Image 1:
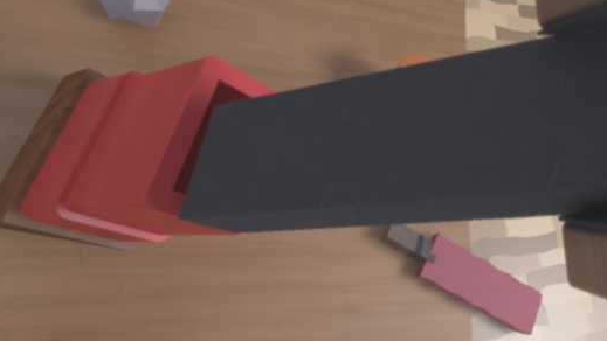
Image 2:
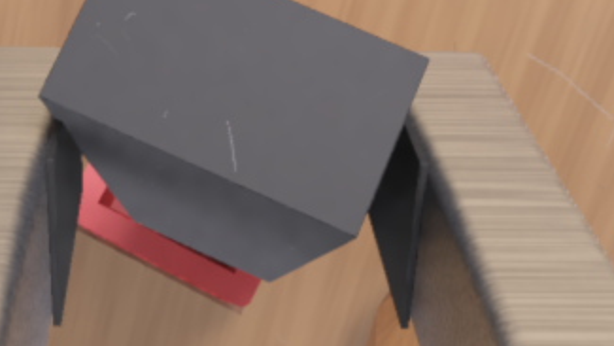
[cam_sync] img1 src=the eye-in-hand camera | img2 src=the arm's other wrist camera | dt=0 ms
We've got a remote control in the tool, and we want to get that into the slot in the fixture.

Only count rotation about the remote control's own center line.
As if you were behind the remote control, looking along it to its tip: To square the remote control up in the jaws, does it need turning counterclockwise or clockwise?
Counterclockwise
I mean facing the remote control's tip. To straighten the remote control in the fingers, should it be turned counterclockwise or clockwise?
Clockwise
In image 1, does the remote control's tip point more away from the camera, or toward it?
Away
